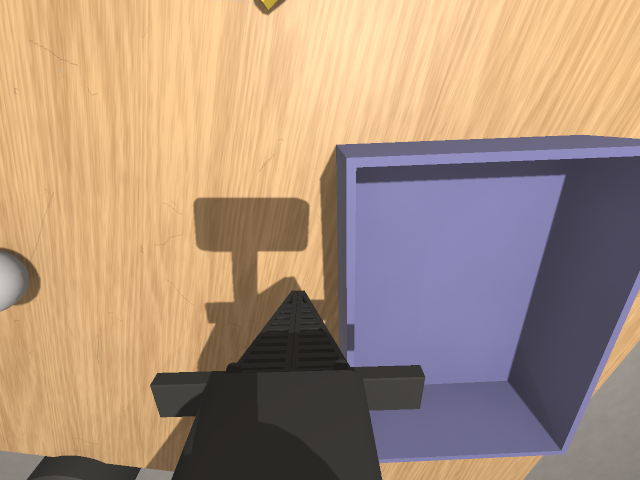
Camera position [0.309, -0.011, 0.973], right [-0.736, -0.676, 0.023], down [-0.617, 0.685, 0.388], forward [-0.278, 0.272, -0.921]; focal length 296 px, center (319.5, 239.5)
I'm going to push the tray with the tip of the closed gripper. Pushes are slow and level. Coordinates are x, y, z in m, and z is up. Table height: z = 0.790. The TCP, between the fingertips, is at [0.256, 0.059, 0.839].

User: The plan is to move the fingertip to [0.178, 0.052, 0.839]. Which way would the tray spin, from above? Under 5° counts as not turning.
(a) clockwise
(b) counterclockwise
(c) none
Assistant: b

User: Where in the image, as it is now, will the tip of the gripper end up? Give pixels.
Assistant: [404, 359]

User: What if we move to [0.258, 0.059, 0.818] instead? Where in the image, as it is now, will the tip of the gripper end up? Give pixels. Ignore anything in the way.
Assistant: [297, 272]

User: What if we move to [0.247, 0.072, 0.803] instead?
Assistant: [298, 282]
